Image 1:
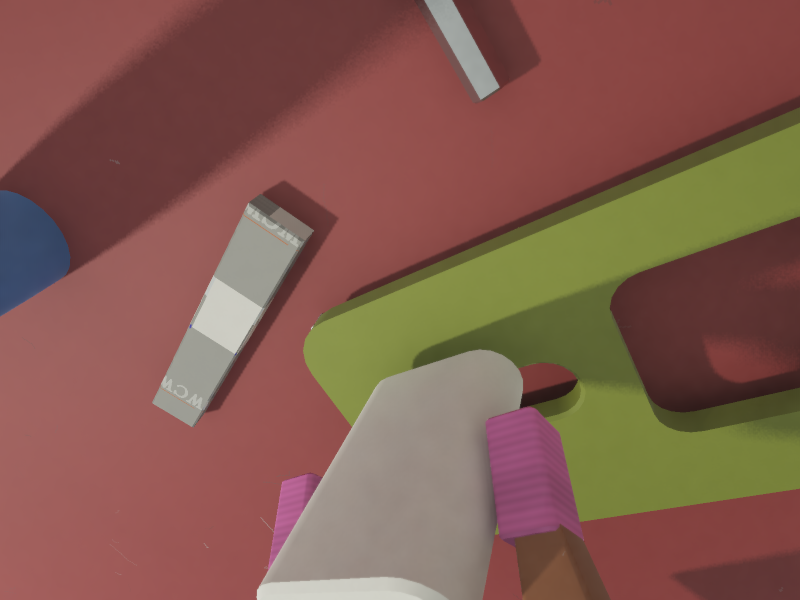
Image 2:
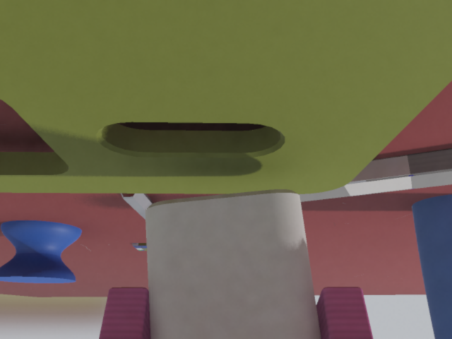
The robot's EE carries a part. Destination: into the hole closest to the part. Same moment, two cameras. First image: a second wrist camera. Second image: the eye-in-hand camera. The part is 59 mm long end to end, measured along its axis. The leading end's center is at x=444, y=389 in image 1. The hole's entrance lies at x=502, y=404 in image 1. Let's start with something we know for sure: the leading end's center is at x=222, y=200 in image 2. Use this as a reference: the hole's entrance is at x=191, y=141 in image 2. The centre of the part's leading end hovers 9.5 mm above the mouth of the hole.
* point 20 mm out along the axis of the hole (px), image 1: x=499, y=460
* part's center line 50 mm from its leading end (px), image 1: x=371, y=572
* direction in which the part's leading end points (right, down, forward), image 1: [0.33, -0.48, 0.81]
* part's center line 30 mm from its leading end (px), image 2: x=233, y=318
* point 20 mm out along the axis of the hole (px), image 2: x=189, y=224
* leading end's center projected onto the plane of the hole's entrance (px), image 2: x=222, y=167
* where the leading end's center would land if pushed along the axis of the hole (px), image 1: x=449, y=365

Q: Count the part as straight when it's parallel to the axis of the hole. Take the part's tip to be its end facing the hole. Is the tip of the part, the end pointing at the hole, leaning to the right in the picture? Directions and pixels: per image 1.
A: Yes

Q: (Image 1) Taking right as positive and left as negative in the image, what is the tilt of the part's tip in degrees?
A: 7°

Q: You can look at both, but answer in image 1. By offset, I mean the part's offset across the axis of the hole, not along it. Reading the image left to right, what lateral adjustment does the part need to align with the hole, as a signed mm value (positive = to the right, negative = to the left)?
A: +15 mm

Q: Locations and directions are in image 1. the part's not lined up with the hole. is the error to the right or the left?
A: to the left

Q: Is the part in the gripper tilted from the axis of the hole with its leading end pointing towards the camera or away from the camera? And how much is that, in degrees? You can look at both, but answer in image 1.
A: away, 1°

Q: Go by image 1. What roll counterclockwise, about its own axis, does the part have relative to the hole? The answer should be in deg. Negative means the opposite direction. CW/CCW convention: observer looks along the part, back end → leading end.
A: 3

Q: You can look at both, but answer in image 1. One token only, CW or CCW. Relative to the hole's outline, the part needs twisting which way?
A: CW

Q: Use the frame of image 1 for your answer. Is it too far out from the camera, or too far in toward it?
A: Too far in toward the camera, 11 mm.

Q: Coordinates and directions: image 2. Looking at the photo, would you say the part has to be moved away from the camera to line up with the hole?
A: No

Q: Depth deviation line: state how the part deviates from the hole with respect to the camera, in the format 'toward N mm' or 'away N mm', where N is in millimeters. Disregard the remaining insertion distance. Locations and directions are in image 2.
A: away 17 mm
